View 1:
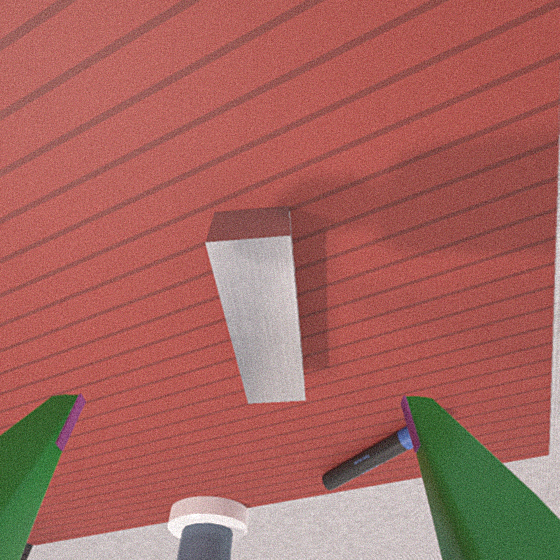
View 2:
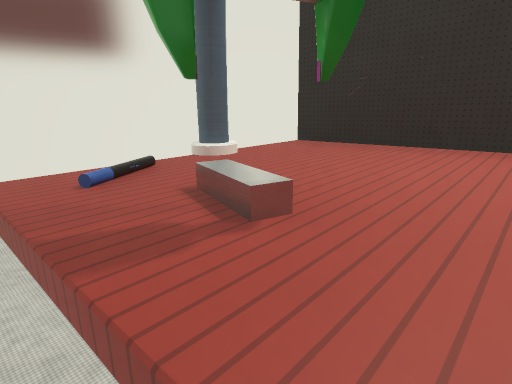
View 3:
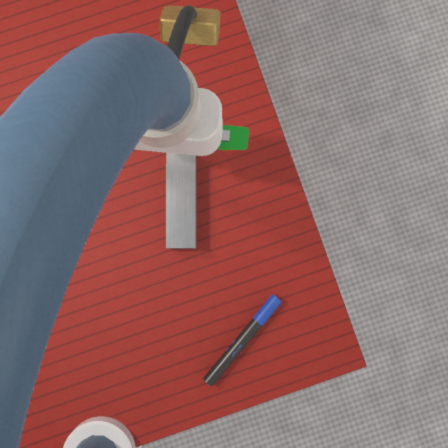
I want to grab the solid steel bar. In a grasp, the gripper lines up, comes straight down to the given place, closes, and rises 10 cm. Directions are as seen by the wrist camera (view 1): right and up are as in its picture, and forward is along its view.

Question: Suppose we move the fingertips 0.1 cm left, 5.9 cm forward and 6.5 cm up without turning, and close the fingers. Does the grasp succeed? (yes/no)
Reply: no

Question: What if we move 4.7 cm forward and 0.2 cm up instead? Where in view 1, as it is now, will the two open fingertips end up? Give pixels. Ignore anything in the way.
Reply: [144, 357] and [364, 358]

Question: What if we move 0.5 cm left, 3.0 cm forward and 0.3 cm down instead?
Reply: [115, 379] and [362, 380]

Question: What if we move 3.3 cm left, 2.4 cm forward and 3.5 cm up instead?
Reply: [27, 277] and [287, 279]

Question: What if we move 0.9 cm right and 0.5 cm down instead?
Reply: [115, 416] and [433, 417]

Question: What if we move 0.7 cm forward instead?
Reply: [96, 390] and [394, 391]
